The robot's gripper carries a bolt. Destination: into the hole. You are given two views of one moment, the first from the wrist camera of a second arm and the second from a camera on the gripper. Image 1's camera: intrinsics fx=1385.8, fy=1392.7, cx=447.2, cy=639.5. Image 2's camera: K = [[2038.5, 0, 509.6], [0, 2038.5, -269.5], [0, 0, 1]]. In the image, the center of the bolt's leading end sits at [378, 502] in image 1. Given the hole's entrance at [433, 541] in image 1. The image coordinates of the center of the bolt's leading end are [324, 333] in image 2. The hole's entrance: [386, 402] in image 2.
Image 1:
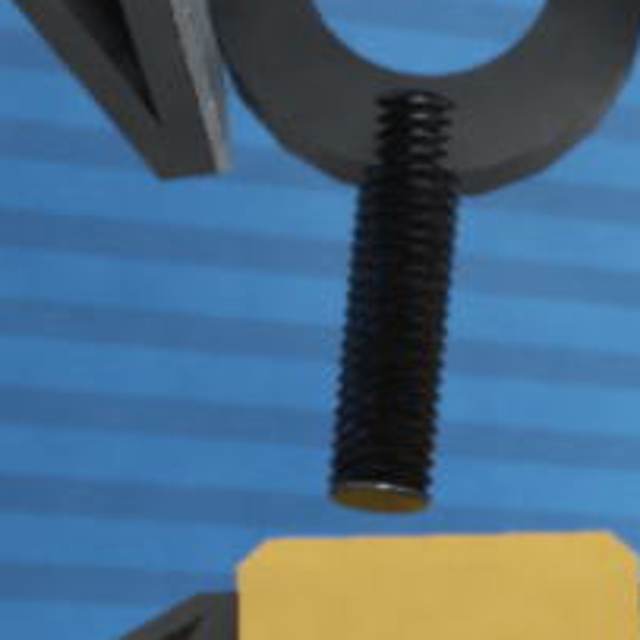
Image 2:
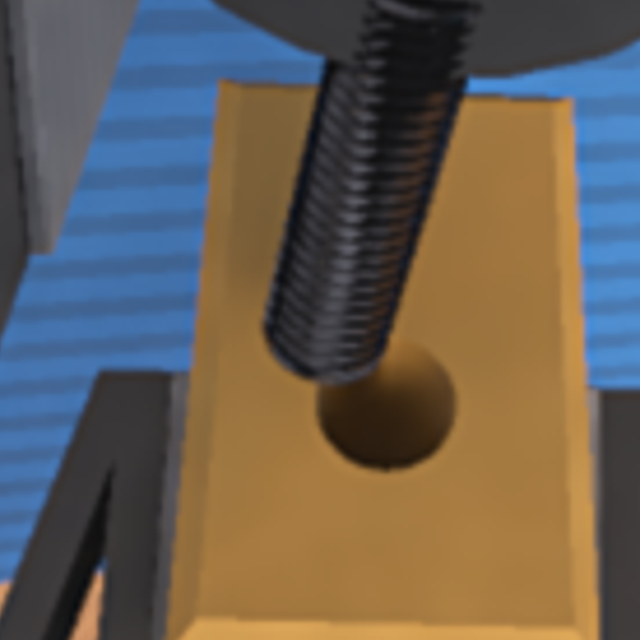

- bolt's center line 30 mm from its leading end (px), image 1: [415, 119]
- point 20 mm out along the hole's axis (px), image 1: [427, 258]
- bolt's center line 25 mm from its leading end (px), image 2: [405, 38]
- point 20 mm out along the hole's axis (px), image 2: [414, 232]
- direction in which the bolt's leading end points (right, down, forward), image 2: [-0.22, 0.80, 0.56]
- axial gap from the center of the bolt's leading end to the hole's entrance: 0.0030 m
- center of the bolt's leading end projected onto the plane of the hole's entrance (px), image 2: [322, 356]
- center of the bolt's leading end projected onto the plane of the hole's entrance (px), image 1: [379, 543]

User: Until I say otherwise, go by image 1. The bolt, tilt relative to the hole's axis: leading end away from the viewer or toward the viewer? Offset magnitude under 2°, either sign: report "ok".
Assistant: toward

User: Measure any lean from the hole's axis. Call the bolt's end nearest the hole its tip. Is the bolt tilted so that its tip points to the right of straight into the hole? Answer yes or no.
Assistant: no

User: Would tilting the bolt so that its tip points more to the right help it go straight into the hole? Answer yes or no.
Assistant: yes

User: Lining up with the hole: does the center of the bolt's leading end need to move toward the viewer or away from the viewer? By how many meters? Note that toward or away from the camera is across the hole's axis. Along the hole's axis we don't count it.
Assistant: toward, 0.0029 m

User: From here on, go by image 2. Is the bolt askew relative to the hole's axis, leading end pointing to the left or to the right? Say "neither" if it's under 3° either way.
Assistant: left

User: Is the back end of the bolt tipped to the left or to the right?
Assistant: right

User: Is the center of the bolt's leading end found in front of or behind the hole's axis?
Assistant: behind
